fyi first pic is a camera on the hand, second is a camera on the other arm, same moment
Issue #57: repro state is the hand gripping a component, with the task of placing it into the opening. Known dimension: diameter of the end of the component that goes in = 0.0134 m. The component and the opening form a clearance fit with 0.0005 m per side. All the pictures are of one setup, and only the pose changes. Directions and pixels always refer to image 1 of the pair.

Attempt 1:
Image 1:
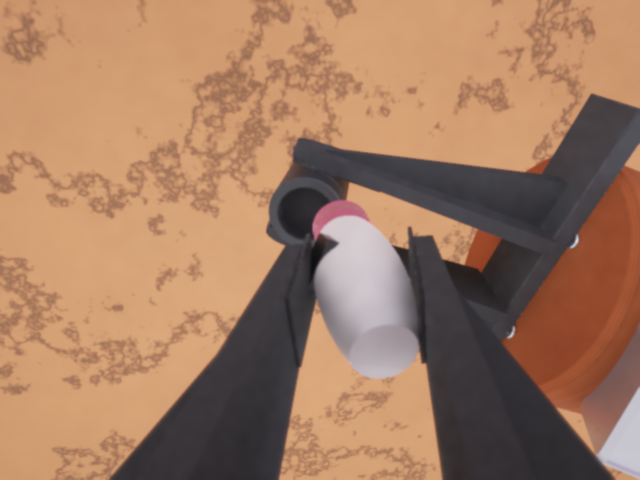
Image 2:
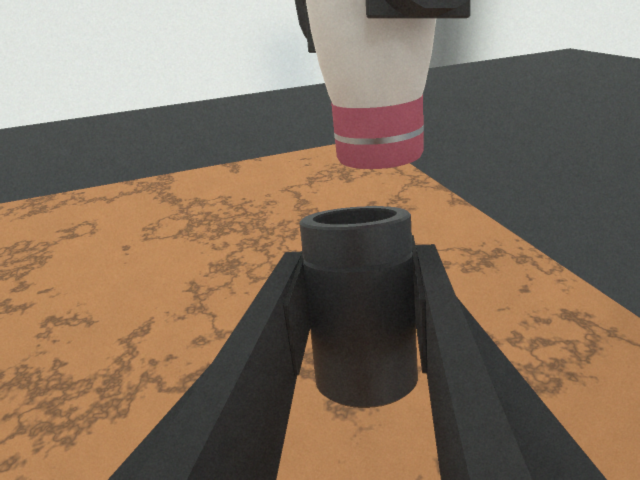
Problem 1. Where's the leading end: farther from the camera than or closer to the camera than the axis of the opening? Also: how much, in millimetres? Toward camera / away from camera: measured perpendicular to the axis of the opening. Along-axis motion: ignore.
closer, 4 mm

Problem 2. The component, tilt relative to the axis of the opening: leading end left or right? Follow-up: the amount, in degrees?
left, 13 deg
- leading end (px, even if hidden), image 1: (340, 225)
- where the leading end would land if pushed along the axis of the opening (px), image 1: (343, 209)

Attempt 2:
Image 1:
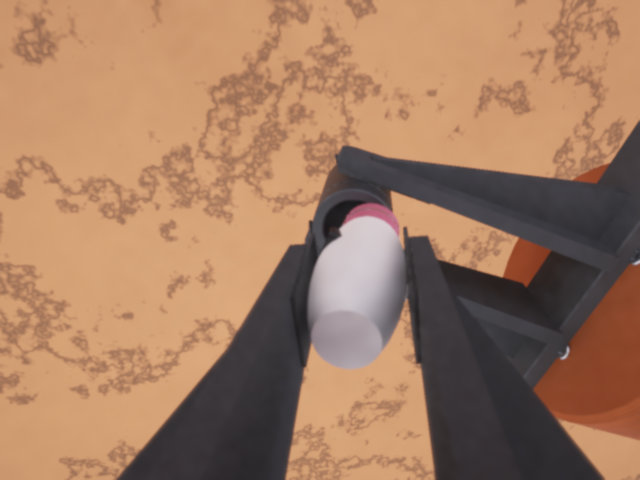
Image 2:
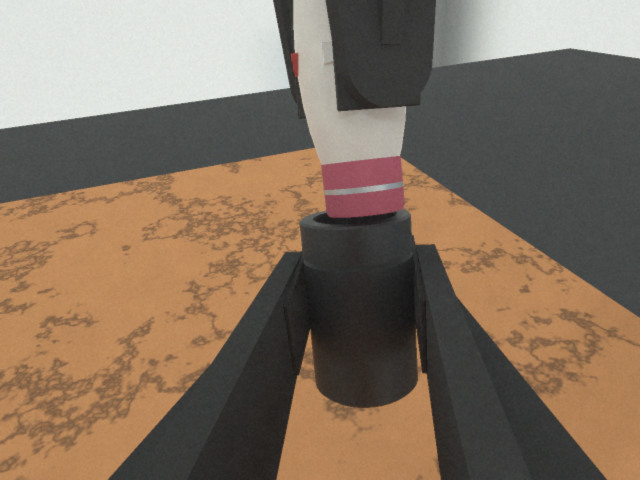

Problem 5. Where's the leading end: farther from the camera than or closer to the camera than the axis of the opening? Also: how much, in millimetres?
closer, 1 mm

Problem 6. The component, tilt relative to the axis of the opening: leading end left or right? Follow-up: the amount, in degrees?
right, 5 deg
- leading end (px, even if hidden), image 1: (371, 229)
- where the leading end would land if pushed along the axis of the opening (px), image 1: (371, 227)

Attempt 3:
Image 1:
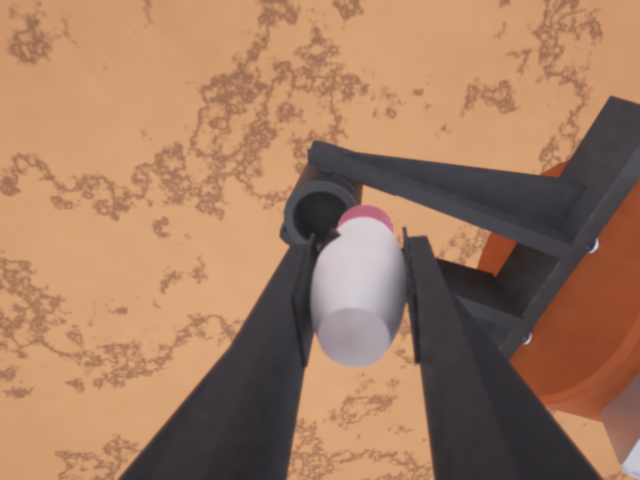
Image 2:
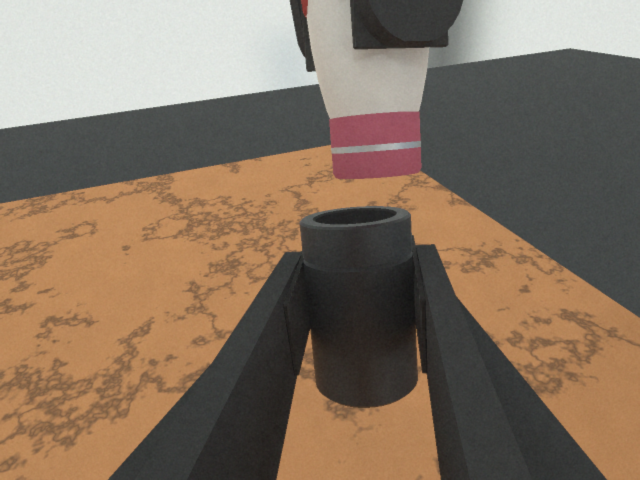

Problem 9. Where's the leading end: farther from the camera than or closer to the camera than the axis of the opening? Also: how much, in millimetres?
closer, 2 mm

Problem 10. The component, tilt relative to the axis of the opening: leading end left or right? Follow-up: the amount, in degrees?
right, 1 deg
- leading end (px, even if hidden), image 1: (365, 230)
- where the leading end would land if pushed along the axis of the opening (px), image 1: (366, 218)

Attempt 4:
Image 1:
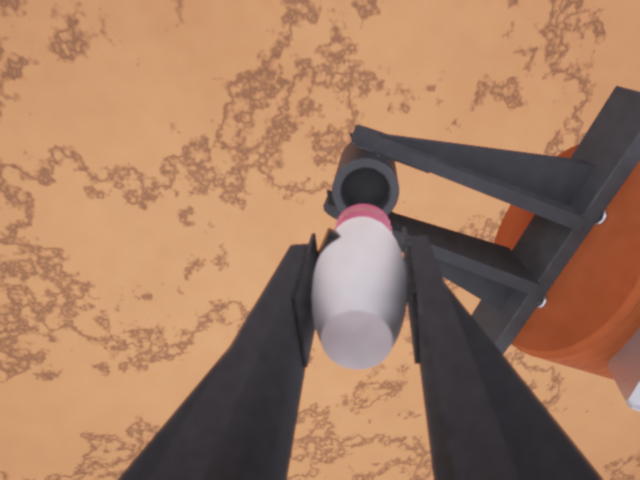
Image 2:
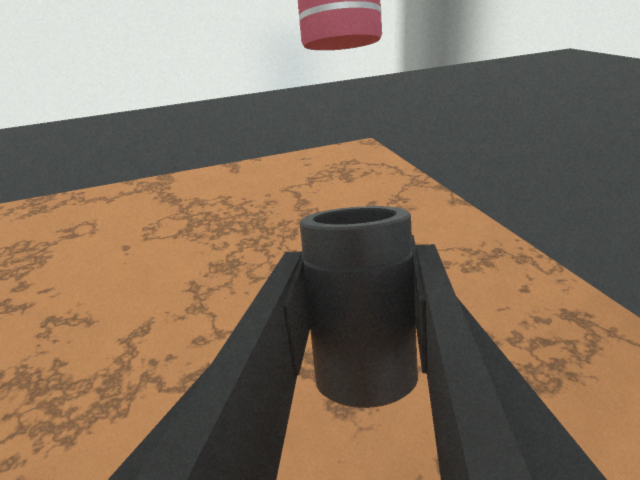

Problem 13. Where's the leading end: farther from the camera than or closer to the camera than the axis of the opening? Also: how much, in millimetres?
0 mm

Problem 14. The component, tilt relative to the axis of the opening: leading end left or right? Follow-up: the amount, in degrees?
0 deg
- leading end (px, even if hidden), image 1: (363, 229)
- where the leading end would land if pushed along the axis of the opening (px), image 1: (365, 192)

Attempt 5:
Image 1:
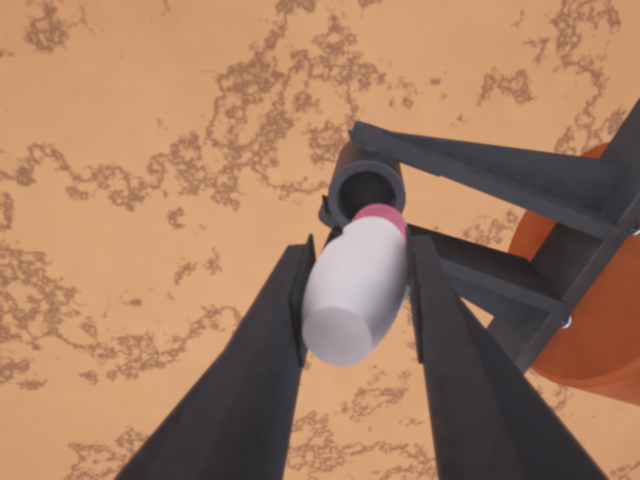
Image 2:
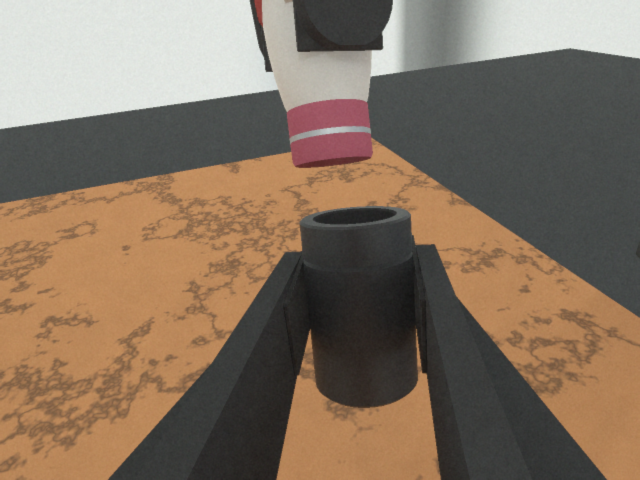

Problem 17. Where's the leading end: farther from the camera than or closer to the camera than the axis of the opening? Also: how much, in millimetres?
farther, 4 mm

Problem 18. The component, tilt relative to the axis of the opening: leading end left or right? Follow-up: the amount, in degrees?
right, 9 deg
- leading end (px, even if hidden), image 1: (379, 229)
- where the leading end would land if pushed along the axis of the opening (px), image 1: (379, 214)
